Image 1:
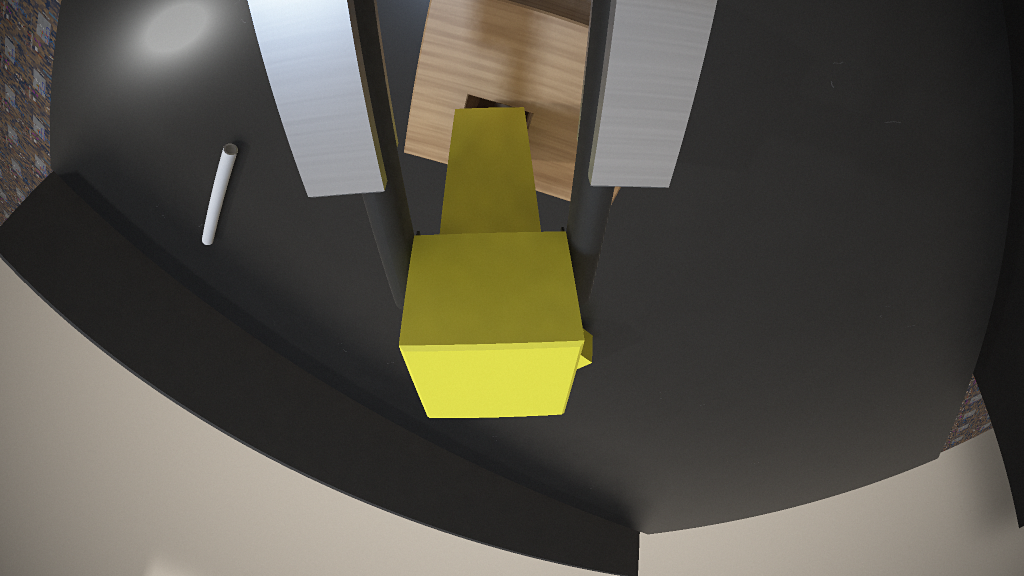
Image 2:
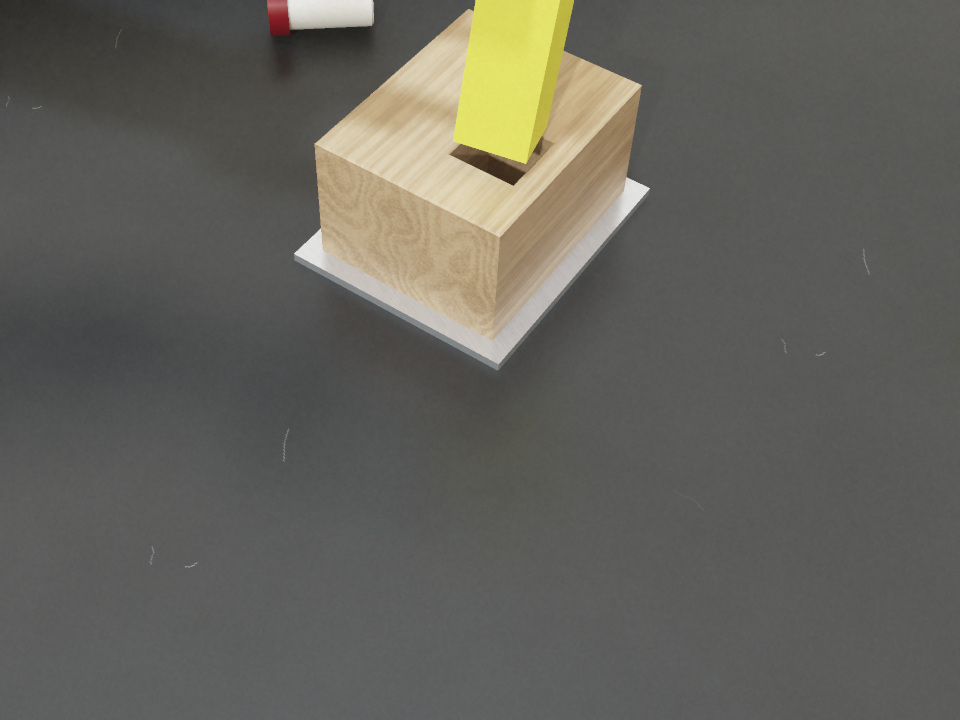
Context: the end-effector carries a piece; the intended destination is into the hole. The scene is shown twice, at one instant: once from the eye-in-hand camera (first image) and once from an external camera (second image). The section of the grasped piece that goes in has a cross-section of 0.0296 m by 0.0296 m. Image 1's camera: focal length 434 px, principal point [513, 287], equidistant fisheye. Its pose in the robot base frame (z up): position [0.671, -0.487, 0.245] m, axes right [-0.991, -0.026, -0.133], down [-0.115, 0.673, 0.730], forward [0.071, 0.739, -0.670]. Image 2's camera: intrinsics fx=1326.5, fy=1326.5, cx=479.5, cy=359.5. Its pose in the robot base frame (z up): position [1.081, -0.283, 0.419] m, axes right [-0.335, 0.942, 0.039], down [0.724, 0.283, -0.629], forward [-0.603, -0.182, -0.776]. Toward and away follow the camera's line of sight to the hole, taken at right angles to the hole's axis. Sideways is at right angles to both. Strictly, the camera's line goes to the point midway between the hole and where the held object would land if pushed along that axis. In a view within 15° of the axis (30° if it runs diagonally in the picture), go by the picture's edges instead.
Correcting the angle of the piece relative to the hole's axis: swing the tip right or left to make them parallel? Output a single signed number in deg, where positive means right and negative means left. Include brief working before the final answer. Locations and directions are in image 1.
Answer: Tip at [490, 136]
50 mm back along its center line: [490, 207]
If it were straight, that would be at [466, 200]
The difference has a component of 25.7 px right
At about 2.77 px/mm, that's 25.7 / 2.77 = 9.3 mm
Its back end leans asin(9.3 / 50) = 11° that way, so its tip points left
=> 11

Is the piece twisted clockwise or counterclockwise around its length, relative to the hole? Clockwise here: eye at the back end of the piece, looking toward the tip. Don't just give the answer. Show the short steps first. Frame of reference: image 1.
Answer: Across its tip, its midline runs from [457, 137] to [523, 136]
Matched to the hole, that would run from [457, 130] to [522, 143]
So it's rolled about 15° counterclockwise
=> Counterclockwise

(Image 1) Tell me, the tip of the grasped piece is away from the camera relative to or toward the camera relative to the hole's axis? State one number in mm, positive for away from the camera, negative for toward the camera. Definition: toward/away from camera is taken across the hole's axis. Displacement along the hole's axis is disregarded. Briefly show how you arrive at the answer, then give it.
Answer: Image 1: tip at [490, 136], hole at [492, 131]
Image 2: tip at [500, 133], hole at [502, 148]
Let g be the gap along the axis, d the offset away from image 1's camera, and s the offset to the right in image 1
s ≈ -0.1 mm
In image 1 it looks 2.4 mm out along the axis: 0.48 g + 0.88 d = 2.4
In image 2 it looks 5.5 mm out along the axis: 0.75 g - 0.38 d + 0.55 s = 5.5
Solving: g = 6.9 mm, d = -1.0 mm
=> -1.0
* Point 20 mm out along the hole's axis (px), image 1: [484, 152]
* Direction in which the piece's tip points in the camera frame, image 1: [-0.04, -0.78, 0.63]
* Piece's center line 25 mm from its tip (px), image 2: [511, 77]
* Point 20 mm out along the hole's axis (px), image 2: [504, 108]
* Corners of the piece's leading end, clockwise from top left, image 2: [476, 105], [546, 126], [525, 163], [452, 141]
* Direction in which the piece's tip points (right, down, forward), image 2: [-0.15, 0.73, 0.67]
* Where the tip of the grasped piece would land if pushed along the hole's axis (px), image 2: [499, 147]
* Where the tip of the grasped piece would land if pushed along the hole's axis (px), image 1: [492, 129]

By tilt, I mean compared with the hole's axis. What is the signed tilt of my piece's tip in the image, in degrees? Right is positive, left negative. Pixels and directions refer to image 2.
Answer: -6°

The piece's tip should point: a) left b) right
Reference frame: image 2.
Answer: b
